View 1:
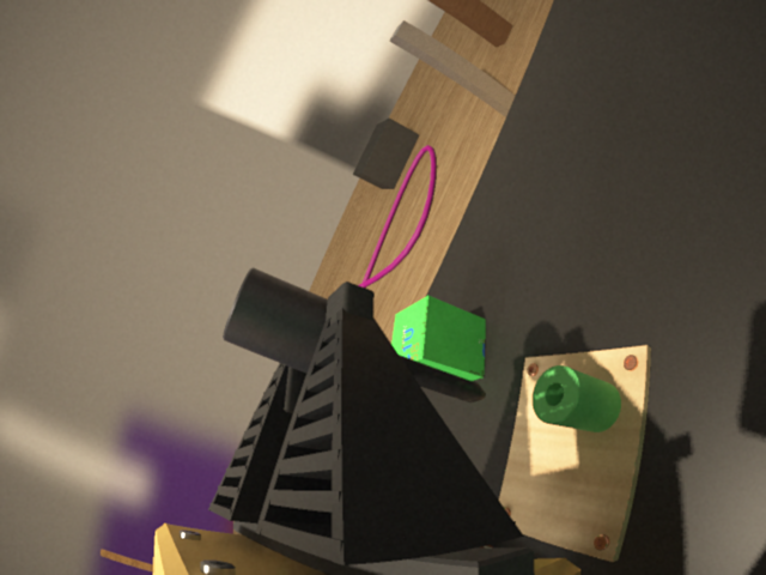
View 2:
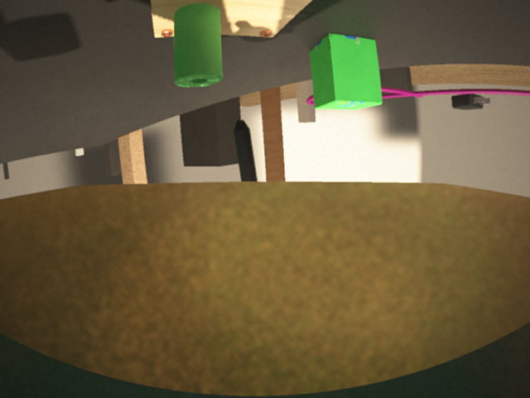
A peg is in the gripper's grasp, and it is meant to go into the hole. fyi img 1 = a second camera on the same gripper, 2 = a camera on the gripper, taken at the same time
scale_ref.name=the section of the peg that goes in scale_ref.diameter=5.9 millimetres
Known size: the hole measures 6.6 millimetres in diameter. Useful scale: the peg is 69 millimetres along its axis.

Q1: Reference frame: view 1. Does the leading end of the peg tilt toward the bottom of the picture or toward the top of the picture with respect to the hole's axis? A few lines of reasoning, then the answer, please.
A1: Leading end at (483, 395)
50 mm back along its center line: (313, 334)
If it were straight, that would be at (314, 346)
The difference has a component of 10.4 px toward the top of the picture
At about 4.42 px/mm, that's 10.4 / 4.42 = 2.4 mm
Its rear end leans asin(2.4 / 50) = 3° that way, so its leading end points toward the bottom of the picture
Final answer: down
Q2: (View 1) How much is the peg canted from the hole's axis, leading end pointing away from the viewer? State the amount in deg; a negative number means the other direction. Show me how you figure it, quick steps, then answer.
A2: If it were straight, the peg would be seen about 48° from end-on
It's seen about 54° from end-on
Its rear end leans 54 - 48 = 6° away from the viewer, so its leading end points toward the viewer
Final answer: -6
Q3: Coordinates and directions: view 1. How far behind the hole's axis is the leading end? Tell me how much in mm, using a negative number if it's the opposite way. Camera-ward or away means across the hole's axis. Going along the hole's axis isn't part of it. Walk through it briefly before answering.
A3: View 1: leading end at (483, 395), hole at (554, 394)
View 2: leading end at (240, 120), hole at (198, 81)
Let g be the gap along the axis, d the offset away from view 1's camera, and s the offset downward in view 1
s ≈ 5.6 mm
In view 1 it looks 19.0 mm out along the axis: 0.6 g + 0.8 d - 0.03 s = 19.0
In view 2 it looks 14.4 mm out along the axis: 0.97 g + 0.07 d - 0.24 s = 14.4
Solving: g = 15.3 mm, d = 12.5 mm
Final answer: 12.5
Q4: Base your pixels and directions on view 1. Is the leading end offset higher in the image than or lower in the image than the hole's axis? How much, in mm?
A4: 5.6 mm lower
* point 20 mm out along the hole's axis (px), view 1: (508, 380)
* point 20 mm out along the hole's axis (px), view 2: (202, 136)
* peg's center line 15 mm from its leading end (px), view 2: (246, 161)
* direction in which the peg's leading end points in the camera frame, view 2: [-0.14, -0.94, -0.31]
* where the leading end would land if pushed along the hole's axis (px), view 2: (237, 77)
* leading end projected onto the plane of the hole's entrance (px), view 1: (518, 404)
